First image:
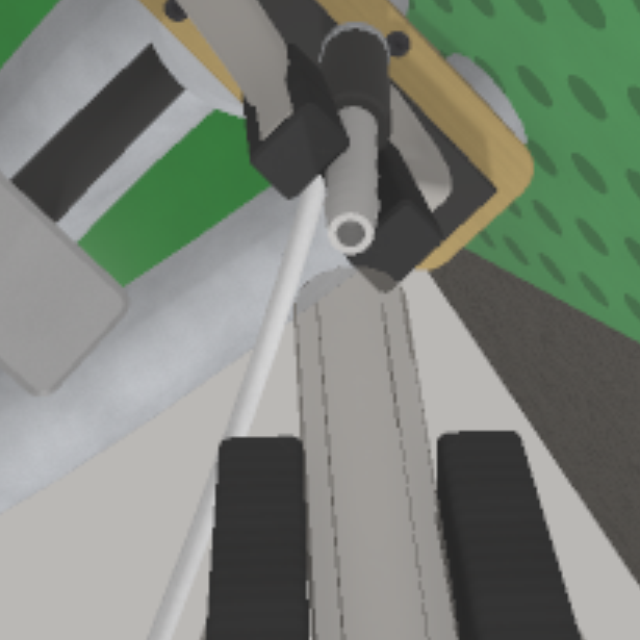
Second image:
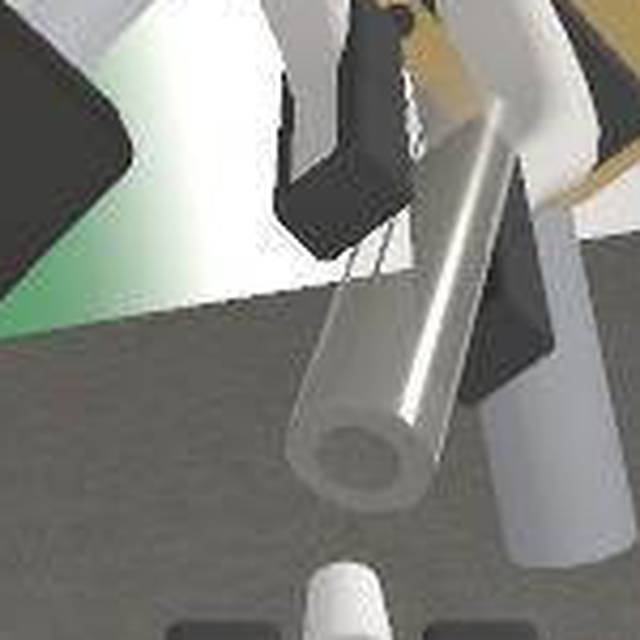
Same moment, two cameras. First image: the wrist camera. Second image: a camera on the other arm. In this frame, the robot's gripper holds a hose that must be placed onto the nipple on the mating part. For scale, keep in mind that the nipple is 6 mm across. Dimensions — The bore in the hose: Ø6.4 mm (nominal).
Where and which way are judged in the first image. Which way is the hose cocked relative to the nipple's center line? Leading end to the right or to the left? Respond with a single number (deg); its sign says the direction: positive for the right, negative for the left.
-5
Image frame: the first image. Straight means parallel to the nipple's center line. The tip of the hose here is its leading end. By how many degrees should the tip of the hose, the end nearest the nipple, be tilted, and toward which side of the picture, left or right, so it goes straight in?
5° to the right
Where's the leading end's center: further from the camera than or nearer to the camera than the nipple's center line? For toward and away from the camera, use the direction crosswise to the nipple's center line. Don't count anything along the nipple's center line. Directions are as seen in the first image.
further
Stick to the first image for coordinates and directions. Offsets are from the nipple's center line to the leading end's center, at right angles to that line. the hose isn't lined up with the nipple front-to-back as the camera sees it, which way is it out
back, away from the camera
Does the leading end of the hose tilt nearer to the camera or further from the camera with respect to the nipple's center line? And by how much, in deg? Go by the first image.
nearer, 16°
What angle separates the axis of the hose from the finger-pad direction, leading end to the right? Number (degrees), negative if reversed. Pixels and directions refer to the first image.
-1
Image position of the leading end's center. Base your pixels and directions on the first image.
(350, 306)
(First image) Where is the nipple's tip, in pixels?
(350, 233)
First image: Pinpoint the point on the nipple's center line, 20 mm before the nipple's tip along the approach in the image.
(348, 332)
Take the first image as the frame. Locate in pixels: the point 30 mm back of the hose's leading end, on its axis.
(379, 586)
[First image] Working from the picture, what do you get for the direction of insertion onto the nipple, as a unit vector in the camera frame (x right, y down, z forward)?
[0.06, -0.30, 0.95]
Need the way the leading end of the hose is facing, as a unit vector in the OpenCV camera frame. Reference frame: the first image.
[-0.03, -0.55, 0.83]
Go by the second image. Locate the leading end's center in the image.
(358, 459)
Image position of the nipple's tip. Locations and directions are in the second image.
(344, 589)
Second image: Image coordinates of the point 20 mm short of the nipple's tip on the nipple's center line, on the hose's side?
(332, 403)
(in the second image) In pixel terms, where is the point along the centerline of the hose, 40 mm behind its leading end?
(456, 139)
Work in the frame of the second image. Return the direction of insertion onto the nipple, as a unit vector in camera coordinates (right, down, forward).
[0.00, 0.46, -0.89]
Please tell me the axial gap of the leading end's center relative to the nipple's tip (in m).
0.012 m
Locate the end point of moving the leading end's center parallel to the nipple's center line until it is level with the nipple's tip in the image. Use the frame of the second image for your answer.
(367, 574)
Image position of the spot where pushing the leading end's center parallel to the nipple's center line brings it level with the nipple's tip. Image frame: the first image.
(351, 250)
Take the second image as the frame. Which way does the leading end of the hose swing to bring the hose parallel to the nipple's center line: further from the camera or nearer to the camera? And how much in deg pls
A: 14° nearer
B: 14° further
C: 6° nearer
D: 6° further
C
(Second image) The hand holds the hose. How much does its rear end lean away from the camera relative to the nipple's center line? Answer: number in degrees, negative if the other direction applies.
-6
